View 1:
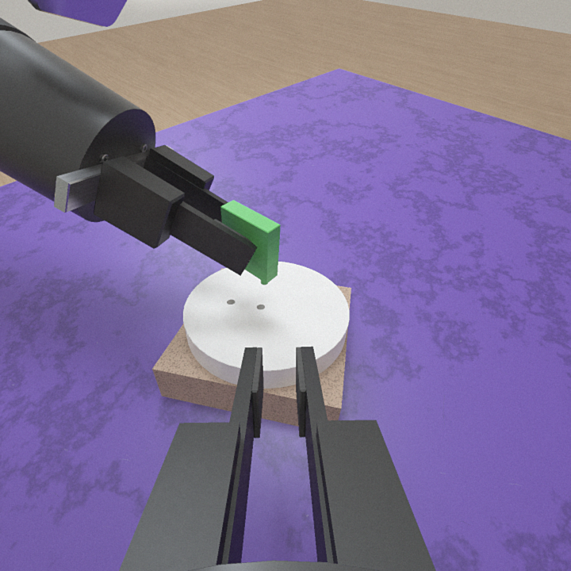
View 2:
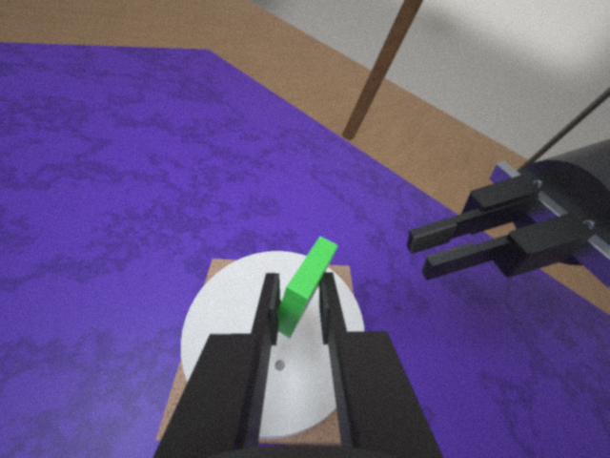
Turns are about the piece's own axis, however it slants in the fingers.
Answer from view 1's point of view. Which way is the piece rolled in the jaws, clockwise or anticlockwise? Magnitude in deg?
27° clockwise

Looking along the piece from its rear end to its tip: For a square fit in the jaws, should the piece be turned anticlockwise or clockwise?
anticlockwise

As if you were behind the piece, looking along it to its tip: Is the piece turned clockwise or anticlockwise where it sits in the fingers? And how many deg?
27° clockwise

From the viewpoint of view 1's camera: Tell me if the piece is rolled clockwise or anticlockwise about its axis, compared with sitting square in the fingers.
clockwise
